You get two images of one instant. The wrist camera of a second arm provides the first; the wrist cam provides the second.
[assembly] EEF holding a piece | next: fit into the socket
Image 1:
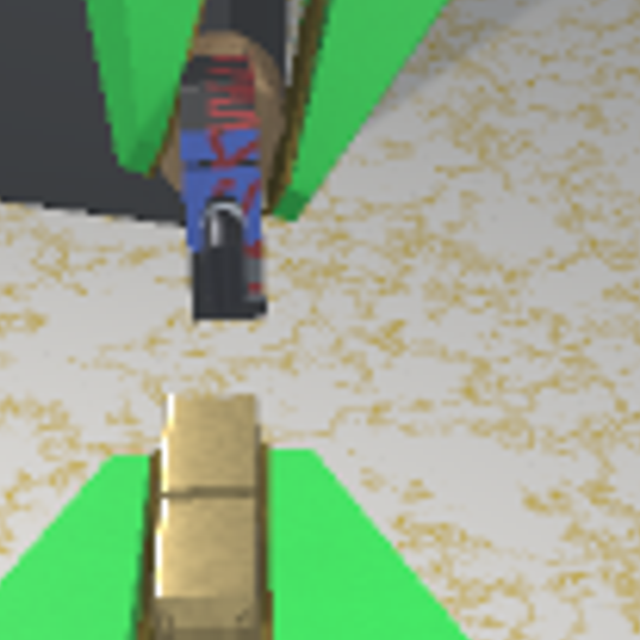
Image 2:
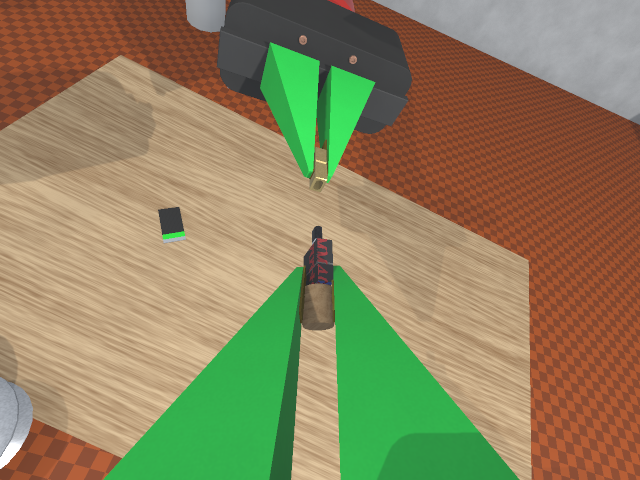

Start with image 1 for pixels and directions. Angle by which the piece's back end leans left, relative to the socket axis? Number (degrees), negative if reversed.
1
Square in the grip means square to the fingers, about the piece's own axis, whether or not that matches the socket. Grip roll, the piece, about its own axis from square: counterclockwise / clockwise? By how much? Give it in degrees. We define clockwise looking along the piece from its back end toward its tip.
clockwise, 23°
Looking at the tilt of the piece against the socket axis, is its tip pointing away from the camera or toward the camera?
toward
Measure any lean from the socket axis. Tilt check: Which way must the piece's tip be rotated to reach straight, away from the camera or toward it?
The tip must be rotated 3° away from the camera.
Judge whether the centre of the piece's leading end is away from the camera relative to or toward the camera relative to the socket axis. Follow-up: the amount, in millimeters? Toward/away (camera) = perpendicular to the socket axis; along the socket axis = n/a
away, 1.2 mm
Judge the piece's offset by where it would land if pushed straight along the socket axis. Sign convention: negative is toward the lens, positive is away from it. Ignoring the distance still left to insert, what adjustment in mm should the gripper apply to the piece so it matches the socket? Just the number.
-1.2
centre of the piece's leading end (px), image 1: (225, 279)
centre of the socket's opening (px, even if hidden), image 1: (215, 449)
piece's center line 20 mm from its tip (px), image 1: (223, 184)
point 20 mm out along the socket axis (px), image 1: (219, 309)
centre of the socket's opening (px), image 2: (318, 185)
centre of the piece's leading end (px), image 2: (317, 229)
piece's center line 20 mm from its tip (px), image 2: (317, 268)
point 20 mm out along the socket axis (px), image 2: (318, 216)
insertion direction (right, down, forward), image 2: [-0.01, -0.84, 0.55]
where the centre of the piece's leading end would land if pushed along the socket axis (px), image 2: (316, 186)
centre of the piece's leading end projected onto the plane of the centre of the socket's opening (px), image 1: (221, 463)
